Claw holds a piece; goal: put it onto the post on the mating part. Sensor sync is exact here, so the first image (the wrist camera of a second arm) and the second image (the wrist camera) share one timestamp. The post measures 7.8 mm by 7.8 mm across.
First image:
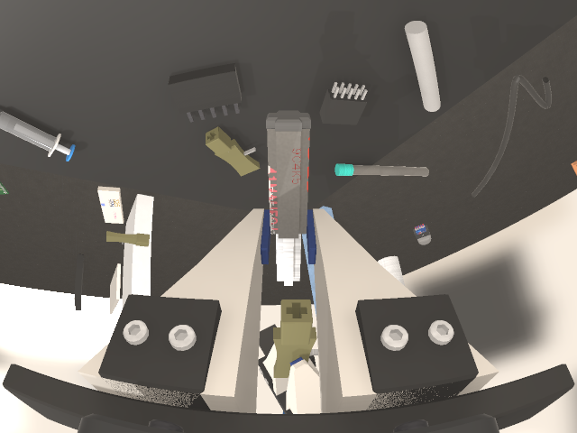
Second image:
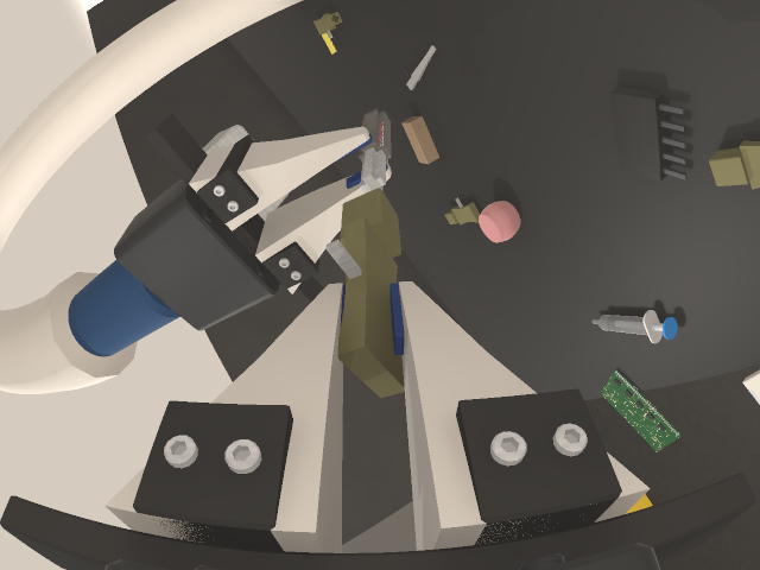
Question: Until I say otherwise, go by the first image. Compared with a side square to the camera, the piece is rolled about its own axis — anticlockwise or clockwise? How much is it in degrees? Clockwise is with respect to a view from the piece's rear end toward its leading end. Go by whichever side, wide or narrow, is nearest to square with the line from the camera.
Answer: Clockwise, 6 deg
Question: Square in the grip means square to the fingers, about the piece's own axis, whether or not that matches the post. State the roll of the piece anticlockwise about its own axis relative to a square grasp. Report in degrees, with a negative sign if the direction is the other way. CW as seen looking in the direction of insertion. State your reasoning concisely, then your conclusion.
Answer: Across its leading end, its midline runs from (281, 310) to (311, 310)
Square in the fingers, that would run from (283, 315) to (309, 305)
So it's rolled about 27° anticlockwise
Answer: +27
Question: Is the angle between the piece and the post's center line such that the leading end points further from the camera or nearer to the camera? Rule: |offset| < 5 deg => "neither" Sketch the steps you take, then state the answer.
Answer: Leading end at (296, 310)
30 mm back along its center line: (293, 349)
If it were straight, that would be at (295, 351)
The difference has a component of 1.5 px further from the camera
At about 1.76 px/mm, that's 1.5 / 1.76 = 0.9 mm
Its rear end leans asin(0.9 / 30) = 2° that way, so its leading end points nearer to the camera
Answer: neither
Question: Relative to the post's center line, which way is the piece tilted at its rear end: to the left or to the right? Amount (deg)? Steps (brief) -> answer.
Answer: Leading end at (296, 310)
30 mm back along its center line: (293, 349)
If it were straight, that would be at (295, 351)
The difference has a component of 2.1 px to the left
At about 2.17 px/mm, that's 2.1 / 2.17 = 1.0 mm
Its rear end leans asin(1.0 / 30) = 2° that way, so its leading end points to the right
Answer: Left, 2 deg
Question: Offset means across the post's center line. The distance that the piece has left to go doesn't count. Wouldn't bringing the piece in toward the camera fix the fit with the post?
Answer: Yes
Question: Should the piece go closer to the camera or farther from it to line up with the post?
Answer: Closer
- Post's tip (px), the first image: (288, 277)
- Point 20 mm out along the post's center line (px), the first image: (288, 314)
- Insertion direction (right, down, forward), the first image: [0.00, -0.84, -0.53]
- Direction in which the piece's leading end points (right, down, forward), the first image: [0.03, -0.83, -0.56]
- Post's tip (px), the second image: (372, 185)
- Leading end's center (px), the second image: (370, 210)
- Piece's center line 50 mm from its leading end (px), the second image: (373, 359)
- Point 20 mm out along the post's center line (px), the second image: (370, 221)
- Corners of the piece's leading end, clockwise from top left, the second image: (341, 203), (380, 186), (398, 217), (362, 232)
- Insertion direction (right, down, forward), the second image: [0.01, -0.71, 0.70]
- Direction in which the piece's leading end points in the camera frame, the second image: [-0.03, -0.72, 0.69]
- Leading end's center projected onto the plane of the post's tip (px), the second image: (372, 176)
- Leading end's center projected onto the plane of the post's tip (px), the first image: (297, 274)
